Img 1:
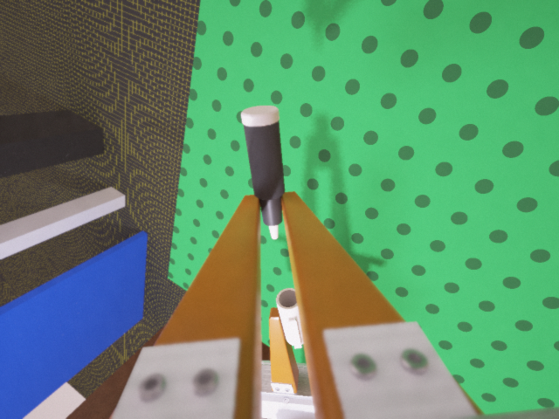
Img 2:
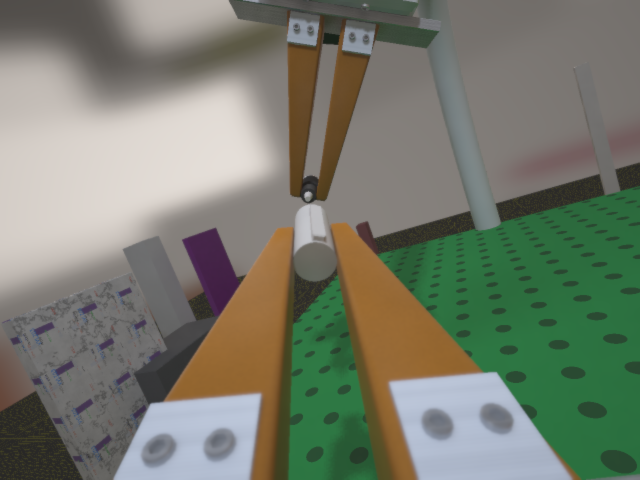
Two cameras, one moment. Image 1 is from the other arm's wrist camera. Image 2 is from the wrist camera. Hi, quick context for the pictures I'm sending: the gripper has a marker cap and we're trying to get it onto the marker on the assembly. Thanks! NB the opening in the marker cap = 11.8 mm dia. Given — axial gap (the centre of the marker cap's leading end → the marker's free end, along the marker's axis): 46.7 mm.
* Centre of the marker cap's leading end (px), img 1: (288, 298)
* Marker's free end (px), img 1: (274, 237)
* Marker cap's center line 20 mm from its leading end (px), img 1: (292, 316)
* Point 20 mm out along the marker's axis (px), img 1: (278, 266)
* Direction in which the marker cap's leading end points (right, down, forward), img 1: [-0.15, -0.78, -0.61]
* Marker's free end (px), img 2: (307, 198)
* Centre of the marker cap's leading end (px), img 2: (311, 219)
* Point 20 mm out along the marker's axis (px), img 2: (306, 205)
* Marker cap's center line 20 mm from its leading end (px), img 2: (312, 236)
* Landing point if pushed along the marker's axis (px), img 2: (313, 200)
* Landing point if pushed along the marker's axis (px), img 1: (282, 235)
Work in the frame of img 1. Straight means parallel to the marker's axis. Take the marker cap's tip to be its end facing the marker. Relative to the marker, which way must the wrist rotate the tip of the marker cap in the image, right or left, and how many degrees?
Right, 4 degrees
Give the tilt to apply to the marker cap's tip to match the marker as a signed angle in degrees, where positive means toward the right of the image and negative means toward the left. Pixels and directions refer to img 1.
+4°
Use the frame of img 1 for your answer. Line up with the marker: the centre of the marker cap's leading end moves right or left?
Left
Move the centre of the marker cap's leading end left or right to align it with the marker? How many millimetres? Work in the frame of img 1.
3.6 mm left
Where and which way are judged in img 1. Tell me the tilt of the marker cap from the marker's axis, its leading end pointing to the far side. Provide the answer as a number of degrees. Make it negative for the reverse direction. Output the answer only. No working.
-5
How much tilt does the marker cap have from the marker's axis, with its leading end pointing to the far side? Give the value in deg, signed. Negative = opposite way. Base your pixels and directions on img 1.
-5
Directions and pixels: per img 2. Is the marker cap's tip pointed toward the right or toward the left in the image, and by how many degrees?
Toward the left, 3°
